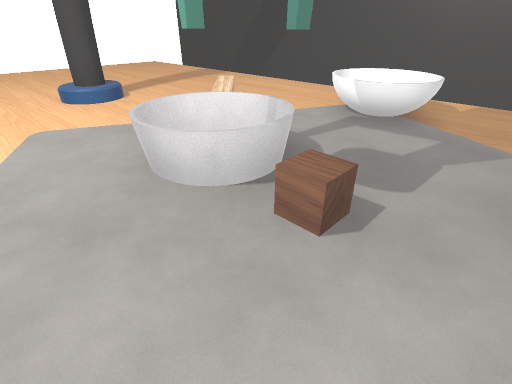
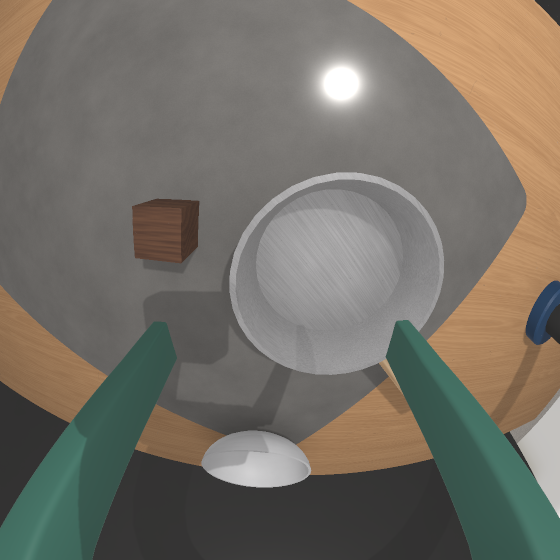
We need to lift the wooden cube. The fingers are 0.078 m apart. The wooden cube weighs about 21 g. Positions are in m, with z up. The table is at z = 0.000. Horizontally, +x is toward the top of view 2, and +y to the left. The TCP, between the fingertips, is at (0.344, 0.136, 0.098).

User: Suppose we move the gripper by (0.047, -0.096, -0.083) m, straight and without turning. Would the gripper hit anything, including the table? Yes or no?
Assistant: Yes

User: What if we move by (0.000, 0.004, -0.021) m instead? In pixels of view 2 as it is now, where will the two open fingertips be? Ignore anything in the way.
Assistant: (180, 311) and (364, 310)

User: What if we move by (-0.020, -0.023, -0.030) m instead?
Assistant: (247, 338) and (401, 333)

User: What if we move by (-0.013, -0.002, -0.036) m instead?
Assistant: (206, 317) and (362, 316)
